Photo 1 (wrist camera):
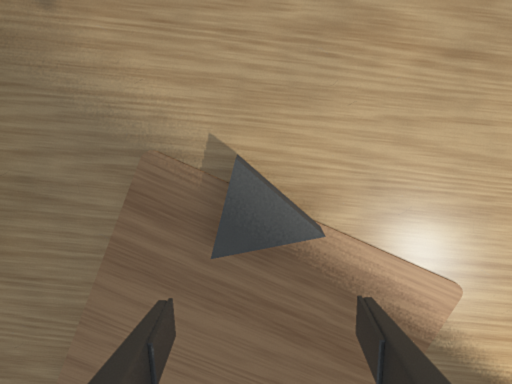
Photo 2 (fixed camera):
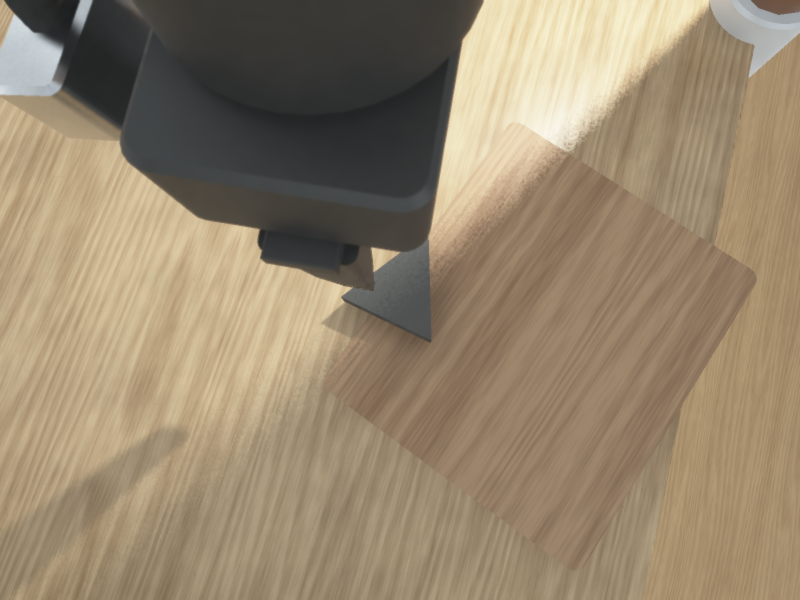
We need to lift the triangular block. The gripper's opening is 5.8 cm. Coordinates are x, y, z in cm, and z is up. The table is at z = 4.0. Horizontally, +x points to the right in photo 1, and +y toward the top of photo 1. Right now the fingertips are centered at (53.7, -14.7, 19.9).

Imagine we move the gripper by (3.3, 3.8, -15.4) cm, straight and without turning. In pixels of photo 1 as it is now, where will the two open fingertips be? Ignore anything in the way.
(269, 144) and (350, 142)

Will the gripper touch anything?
No.
